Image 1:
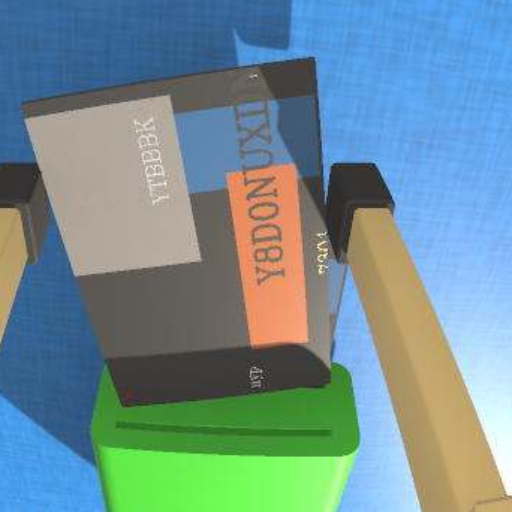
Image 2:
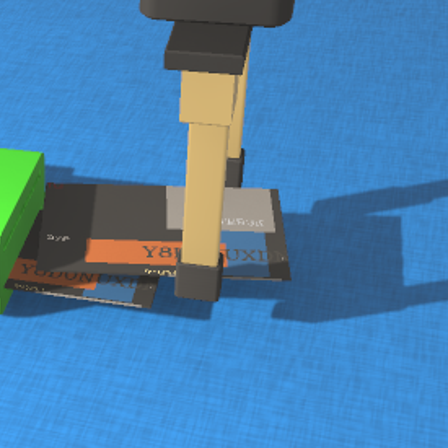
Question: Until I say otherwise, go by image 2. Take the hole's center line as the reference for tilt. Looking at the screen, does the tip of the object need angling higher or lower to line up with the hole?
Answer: Higher

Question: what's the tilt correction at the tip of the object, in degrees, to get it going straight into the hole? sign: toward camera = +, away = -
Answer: -7.9°

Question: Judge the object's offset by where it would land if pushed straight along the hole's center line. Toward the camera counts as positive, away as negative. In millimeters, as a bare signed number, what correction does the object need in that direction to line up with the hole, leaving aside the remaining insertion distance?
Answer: 3.2

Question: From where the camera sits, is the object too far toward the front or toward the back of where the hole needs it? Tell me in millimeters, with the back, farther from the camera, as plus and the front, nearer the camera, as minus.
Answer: +3.2 mm

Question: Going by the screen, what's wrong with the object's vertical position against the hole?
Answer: It's low

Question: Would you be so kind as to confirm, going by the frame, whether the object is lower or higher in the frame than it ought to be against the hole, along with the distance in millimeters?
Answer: Lower, 5.0 mm
